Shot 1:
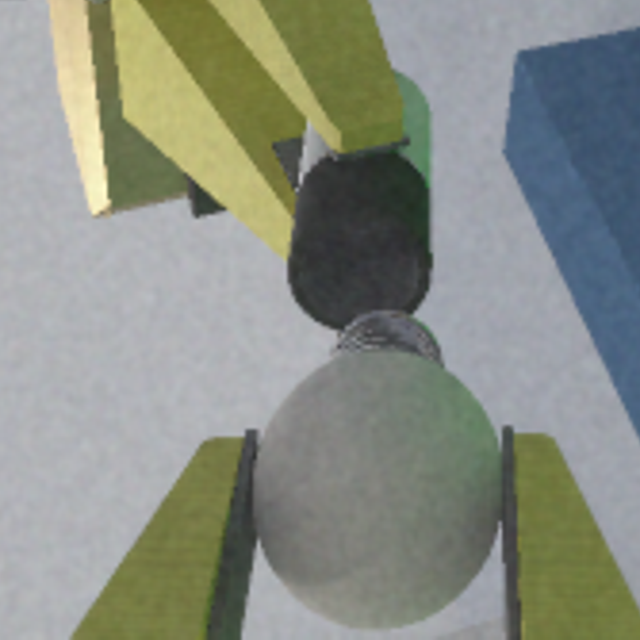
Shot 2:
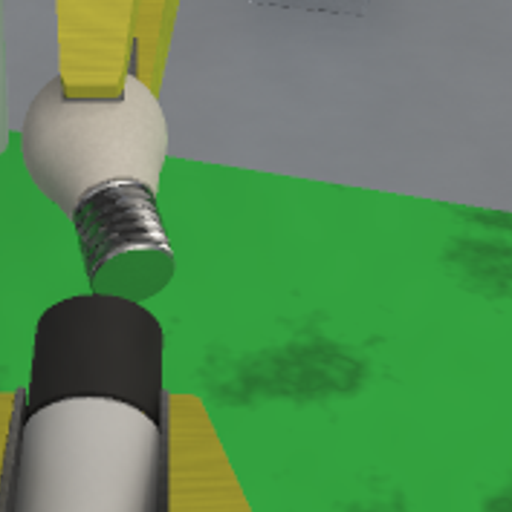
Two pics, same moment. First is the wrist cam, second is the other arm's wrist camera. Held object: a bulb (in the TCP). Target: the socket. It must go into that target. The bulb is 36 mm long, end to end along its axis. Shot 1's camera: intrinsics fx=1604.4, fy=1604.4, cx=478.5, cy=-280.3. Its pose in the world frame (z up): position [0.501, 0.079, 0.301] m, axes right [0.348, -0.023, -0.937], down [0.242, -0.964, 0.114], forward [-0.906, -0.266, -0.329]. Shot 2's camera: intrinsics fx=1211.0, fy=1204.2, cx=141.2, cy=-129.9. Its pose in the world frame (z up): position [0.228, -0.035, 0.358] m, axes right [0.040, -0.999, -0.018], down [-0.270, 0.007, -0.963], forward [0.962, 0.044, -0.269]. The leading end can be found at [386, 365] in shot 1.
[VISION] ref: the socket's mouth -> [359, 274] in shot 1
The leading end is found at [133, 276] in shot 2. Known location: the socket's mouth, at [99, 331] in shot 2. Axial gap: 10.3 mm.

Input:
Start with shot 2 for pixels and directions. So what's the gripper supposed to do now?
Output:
Tilt the bulb's tail end 15.2° to the right, pivoting on its leading end. Move the bulb 0.0039 m to the left and 0.0027 m toward the viewer. Then push it straight in.
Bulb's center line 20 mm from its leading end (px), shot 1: [380, 456]
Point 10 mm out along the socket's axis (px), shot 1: [355, 333]
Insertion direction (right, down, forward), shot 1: [-0.03, -0.27, 0.96]
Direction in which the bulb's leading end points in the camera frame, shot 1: [-0.03, 0.00, 1.00]
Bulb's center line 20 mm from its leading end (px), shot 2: [102, 165]
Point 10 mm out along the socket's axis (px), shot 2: [104, 264]
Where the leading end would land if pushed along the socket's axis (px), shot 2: [130, 346]
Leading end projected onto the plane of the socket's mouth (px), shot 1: [388, 302]
